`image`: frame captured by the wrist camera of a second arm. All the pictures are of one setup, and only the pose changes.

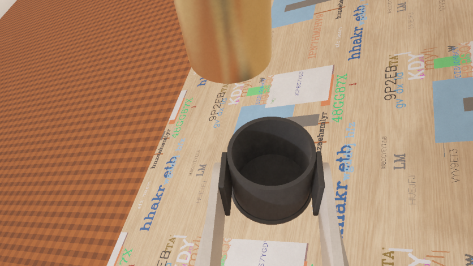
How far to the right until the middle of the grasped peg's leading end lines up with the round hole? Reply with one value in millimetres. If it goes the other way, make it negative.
12.5
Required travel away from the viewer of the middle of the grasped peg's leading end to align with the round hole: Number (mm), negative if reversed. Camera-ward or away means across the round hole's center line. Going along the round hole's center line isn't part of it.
-25.9
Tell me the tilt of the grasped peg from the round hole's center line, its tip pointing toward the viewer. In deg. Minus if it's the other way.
0
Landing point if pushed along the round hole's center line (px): (236, 103)
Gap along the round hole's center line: 24.4 mm

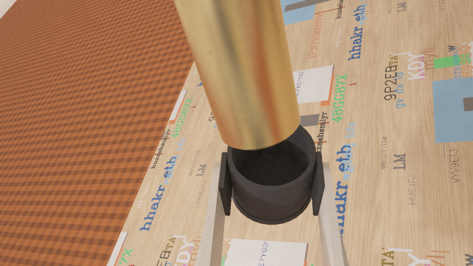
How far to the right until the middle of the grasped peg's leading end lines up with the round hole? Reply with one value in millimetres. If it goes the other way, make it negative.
3.8
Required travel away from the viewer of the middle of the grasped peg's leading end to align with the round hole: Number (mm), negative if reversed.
-3.7
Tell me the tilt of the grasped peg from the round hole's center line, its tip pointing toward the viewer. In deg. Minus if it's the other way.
19
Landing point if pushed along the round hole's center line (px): (261, 143)
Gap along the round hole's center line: 9.6 mm

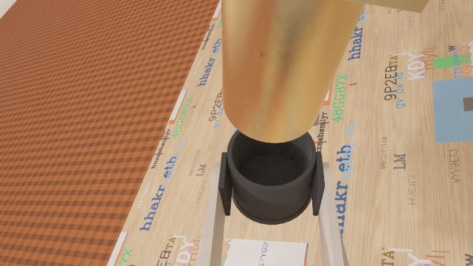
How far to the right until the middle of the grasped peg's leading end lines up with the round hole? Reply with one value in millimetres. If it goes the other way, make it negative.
0.1
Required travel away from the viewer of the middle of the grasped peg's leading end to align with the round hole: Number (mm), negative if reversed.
2.4
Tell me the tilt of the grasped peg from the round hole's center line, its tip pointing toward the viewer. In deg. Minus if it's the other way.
-7
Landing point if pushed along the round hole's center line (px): (271, 156)
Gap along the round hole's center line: 29.5 mm

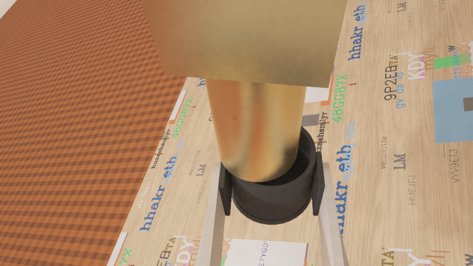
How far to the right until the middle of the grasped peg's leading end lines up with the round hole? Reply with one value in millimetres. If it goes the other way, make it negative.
5.1
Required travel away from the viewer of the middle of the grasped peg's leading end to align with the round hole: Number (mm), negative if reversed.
-0.2
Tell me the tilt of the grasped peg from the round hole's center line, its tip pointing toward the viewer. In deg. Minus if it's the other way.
0
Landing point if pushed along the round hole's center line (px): (258, 150)
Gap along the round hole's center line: 0.5 mm

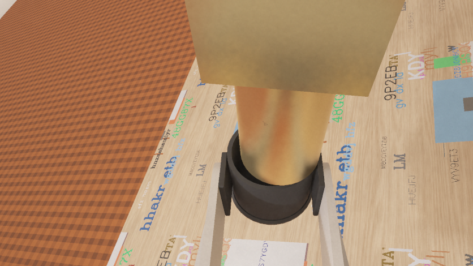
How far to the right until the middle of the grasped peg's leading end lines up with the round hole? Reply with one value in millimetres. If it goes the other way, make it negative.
-3.2
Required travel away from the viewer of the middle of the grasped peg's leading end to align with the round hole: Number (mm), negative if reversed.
1.1
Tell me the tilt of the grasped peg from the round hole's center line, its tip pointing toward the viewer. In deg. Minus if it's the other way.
-1
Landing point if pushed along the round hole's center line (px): (279, 153)
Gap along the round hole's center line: 0.7 mm

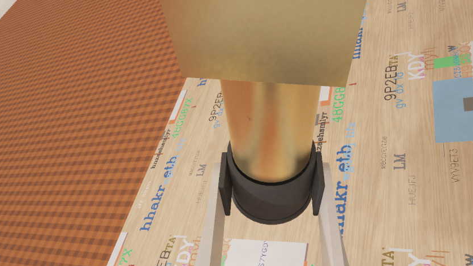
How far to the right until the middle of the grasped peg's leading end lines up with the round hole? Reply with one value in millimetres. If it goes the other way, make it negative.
0.0
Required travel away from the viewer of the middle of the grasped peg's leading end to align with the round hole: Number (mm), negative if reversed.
0.0
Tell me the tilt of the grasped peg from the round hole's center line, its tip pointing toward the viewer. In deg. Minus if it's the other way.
0
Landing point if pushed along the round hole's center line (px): (271, 150)
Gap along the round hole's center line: 0.1 mm

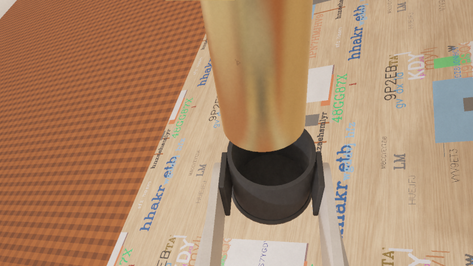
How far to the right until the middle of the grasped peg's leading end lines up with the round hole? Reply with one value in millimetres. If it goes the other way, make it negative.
2.6
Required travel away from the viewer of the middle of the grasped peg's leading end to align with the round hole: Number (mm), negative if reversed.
-4.1
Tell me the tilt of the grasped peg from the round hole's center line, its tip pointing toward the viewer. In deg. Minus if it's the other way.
8
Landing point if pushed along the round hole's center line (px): (264, 142)
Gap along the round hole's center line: 11.0 mm
